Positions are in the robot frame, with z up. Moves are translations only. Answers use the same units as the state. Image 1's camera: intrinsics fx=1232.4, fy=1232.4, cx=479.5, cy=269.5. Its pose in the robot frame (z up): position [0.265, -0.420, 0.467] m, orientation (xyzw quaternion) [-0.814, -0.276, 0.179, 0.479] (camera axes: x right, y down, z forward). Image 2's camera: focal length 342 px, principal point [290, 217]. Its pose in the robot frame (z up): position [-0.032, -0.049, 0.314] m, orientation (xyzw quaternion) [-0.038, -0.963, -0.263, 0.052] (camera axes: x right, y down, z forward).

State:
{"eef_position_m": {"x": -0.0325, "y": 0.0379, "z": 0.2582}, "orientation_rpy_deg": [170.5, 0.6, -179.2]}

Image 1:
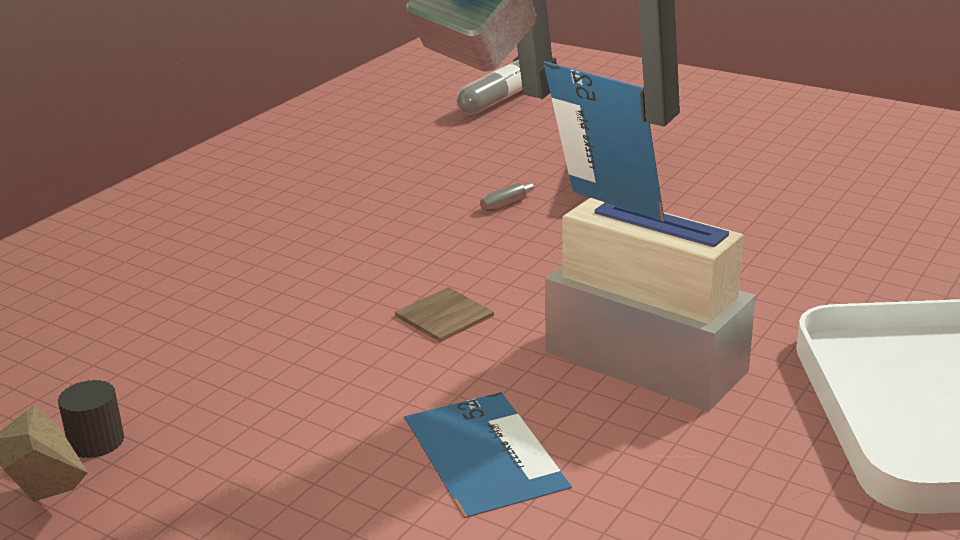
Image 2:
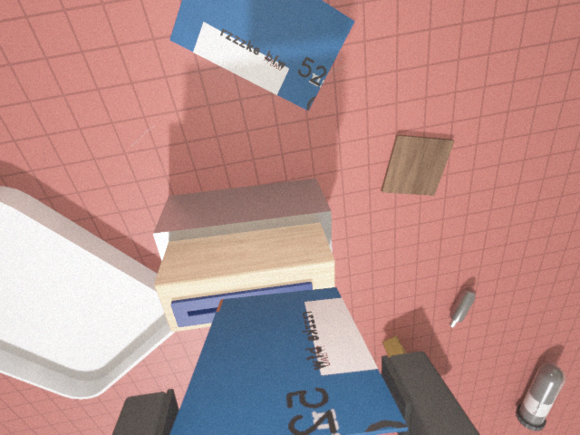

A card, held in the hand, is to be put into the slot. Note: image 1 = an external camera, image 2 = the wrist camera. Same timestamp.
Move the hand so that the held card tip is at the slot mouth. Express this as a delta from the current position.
{"x": 0.0174, "y": 0.0133, "z": -0.0085}
